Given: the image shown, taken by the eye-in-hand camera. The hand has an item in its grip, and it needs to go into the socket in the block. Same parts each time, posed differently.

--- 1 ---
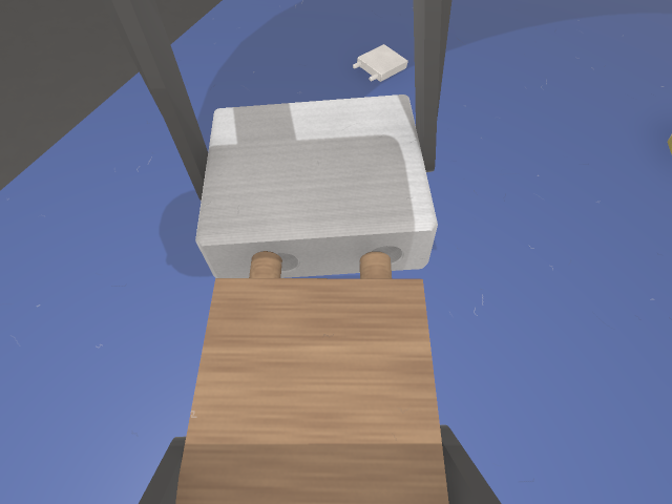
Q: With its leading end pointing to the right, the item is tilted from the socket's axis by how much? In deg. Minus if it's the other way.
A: 4
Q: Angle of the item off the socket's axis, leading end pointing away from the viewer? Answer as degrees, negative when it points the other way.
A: 1
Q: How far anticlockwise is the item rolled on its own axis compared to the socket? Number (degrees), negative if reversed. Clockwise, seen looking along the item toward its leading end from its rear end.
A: -2
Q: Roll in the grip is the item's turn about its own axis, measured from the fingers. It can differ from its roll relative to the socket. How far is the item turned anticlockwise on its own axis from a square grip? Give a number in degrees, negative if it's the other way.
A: 4

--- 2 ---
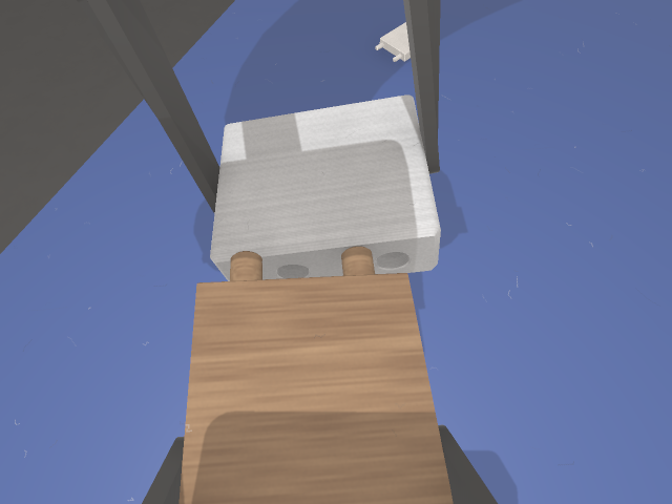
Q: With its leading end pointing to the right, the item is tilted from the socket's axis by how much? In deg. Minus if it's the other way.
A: -2
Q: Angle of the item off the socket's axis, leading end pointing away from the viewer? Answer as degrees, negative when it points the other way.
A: 0
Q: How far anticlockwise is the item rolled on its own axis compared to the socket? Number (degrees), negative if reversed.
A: -12
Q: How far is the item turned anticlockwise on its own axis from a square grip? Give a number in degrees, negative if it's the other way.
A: 0

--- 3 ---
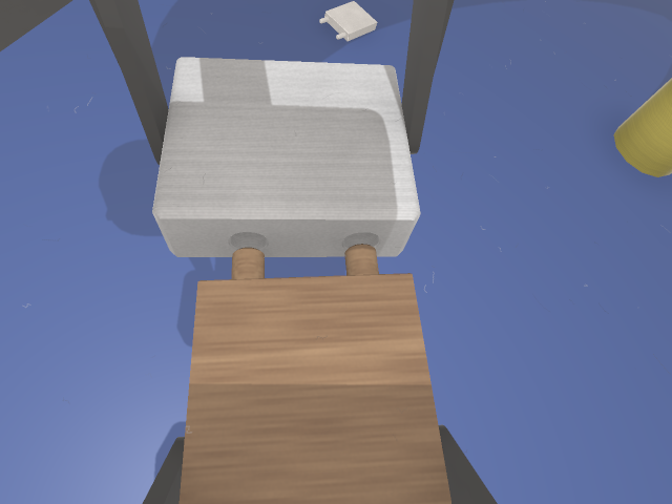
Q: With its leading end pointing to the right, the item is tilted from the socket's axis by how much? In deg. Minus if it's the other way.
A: -1
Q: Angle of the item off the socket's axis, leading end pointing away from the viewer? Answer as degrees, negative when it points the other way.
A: 1
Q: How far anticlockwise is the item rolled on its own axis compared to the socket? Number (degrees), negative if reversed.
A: 2
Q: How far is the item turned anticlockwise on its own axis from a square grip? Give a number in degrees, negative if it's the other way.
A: 0

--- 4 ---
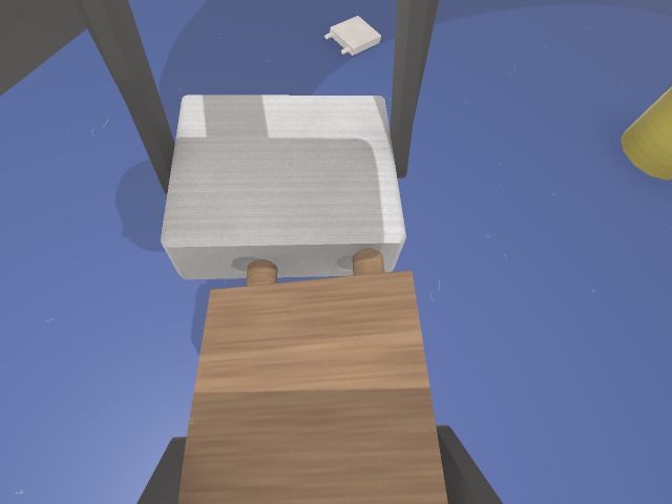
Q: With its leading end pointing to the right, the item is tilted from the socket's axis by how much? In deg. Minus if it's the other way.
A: 2
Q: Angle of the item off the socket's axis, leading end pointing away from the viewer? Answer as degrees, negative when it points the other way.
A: 8
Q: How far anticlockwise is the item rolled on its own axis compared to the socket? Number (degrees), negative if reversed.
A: 11
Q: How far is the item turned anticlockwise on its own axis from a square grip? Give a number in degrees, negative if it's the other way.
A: 11

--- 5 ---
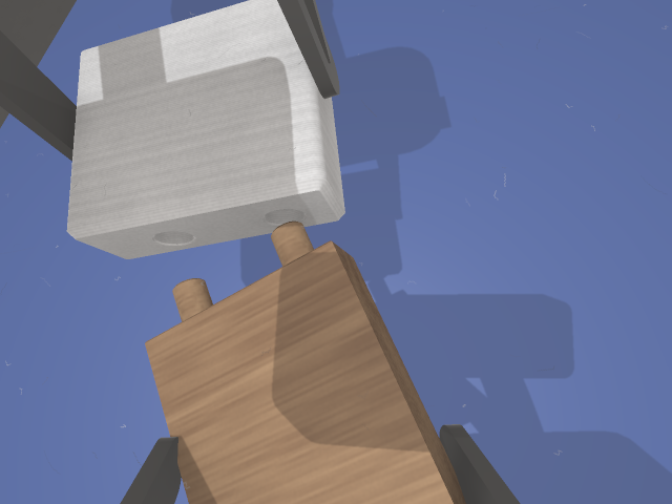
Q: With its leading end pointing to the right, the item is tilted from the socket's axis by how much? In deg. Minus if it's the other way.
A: -16
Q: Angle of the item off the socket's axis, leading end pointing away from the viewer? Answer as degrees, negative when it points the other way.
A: 7
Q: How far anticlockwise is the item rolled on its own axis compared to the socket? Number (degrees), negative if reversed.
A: 5
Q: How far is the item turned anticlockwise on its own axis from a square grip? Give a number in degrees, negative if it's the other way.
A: 24

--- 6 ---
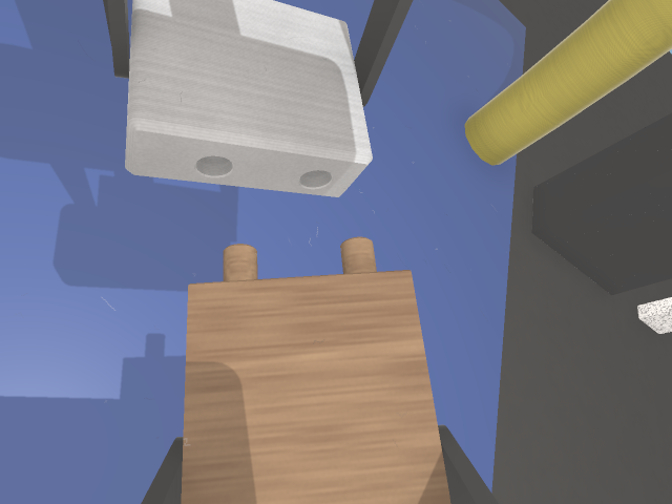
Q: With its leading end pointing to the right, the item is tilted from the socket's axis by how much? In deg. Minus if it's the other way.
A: 2
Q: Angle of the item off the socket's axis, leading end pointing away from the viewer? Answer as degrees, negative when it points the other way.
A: 1
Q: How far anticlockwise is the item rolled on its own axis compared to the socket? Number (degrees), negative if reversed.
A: 21
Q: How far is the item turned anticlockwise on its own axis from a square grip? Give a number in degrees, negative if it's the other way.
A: 0

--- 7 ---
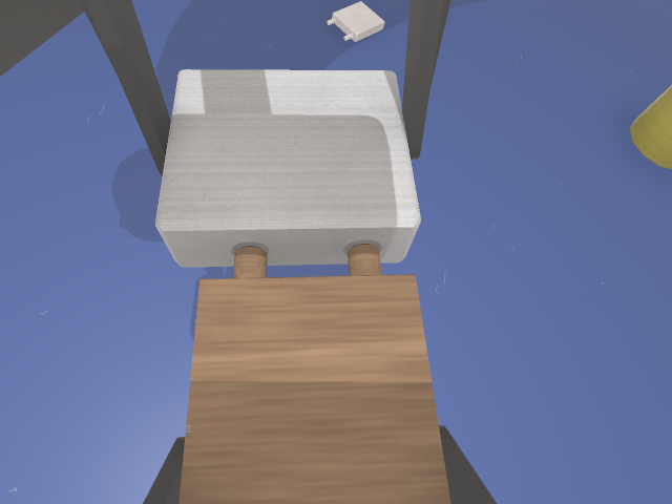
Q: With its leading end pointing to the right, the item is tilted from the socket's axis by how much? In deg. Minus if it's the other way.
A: 0
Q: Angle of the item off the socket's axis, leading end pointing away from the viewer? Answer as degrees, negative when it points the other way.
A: 0
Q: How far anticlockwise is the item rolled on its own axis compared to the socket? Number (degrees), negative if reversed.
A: 0
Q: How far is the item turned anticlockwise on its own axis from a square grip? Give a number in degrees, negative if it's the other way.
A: 0

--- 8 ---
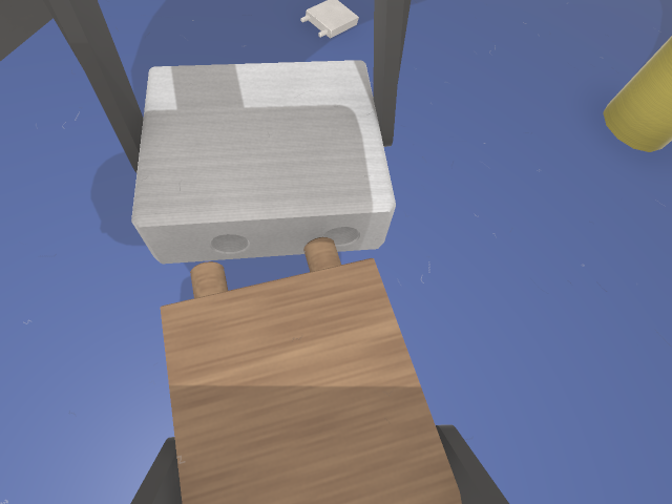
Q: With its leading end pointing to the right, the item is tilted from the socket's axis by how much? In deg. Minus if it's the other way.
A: -10
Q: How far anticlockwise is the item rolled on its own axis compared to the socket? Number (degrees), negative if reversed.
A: 0
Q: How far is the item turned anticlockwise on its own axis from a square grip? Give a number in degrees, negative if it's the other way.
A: 0
